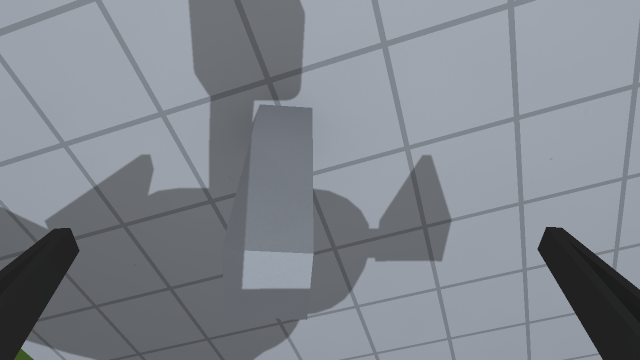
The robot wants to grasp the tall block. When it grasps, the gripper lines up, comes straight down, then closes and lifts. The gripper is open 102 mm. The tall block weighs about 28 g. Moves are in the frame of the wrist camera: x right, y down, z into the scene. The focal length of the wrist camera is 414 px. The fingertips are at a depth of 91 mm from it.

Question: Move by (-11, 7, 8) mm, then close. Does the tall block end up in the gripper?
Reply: Yes.

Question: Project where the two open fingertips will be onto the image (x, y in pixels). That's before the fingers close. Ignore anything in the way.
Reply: (50, 264) and (479, 262)
